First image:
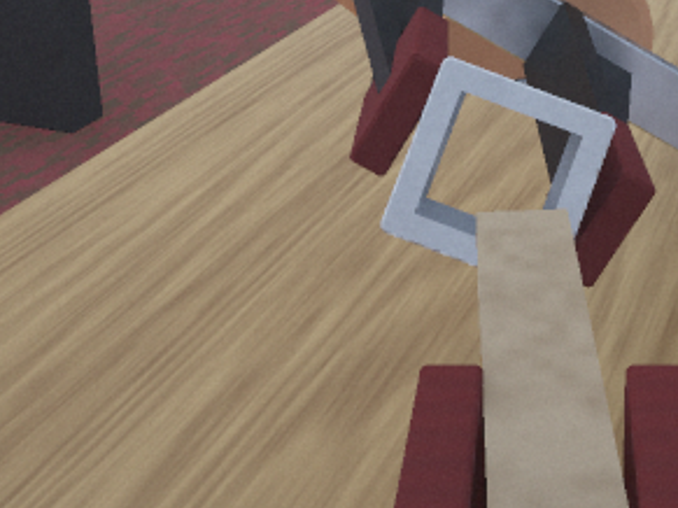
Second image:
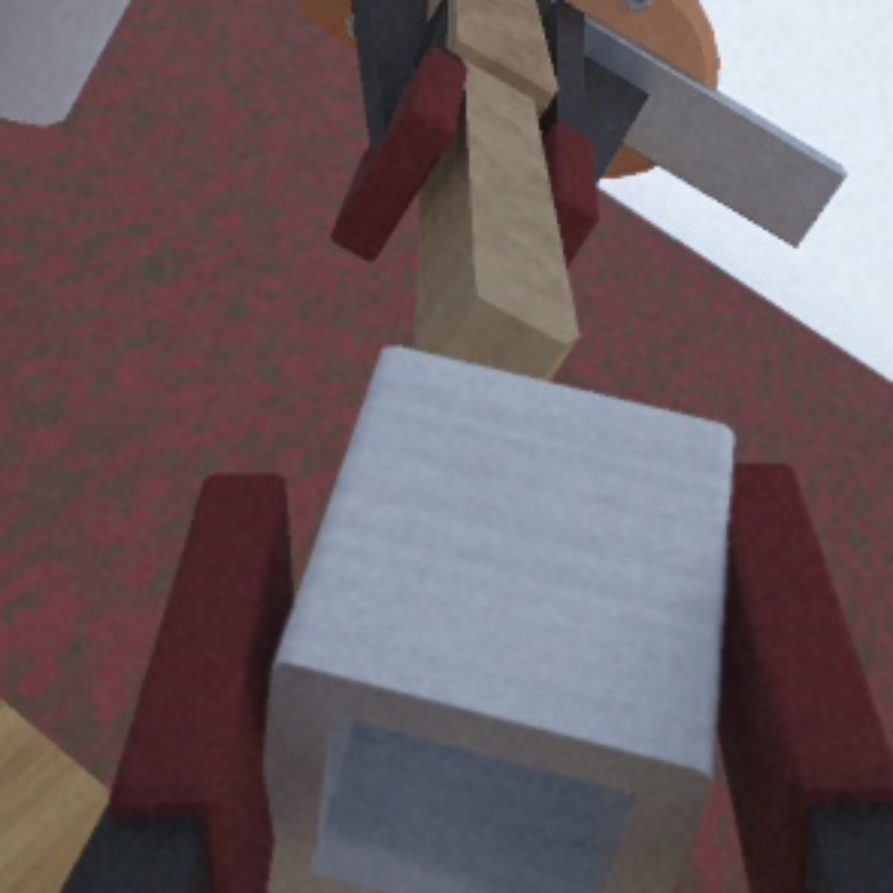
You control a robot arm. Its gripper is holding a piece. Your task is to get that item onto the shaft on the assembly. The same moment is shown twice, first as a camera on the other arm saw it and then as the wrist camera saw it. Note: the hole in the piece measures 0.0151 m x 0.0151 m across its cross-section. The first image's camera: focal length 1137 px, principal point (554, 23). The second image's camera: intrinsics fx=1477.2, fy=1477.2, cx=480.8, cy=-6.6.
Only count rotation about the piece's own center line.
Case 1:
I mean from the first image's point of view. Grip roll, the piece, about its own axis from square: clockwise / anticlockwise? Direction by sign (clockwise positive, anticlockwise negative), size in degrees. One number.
-9
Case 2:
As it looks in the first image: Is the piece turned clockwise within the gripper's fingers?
no
